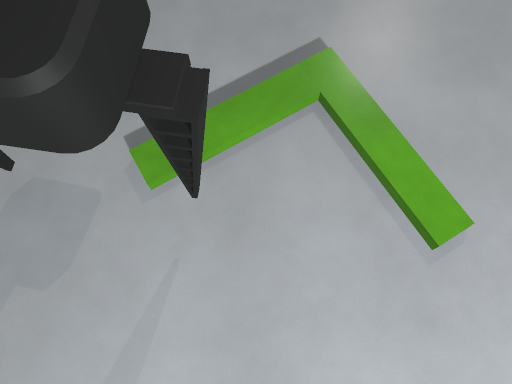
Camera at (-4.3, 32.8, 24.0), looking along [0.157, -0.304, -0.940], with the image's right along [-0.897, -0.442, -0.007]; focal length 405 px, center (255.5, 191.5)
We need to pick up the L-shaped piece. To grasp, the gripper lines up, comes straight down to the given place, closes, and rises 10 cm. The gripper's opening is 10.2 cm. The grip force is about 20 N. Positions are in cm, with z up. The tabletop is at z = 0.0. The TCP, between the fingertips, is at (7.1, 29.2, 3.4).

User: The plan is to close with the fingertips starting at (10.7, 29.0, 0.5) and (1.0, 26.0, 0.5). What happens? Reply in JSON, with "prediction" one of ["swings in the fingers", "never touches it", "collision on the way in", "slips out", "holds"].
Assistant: {"prediction": "slips out"}
